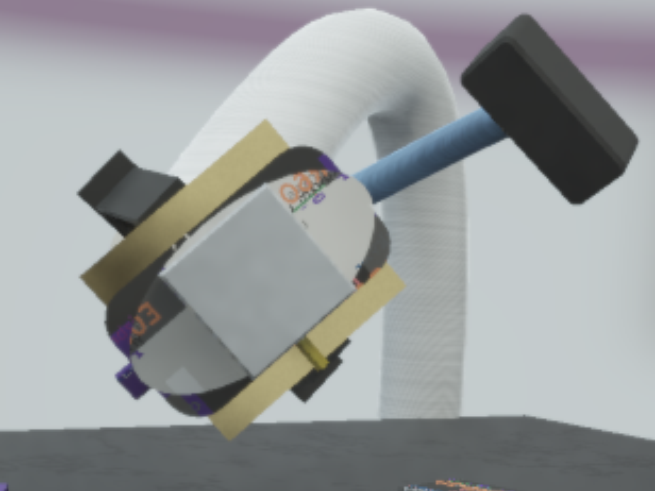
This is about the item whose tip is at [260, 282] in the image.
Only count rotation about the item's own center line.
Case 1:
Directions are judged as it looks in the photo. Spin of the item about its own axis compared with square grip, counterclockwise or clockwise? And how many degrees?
clockwise, 6 degrees
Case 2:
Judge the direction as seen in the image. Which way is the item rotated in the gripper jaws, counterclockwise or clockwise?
clockwise
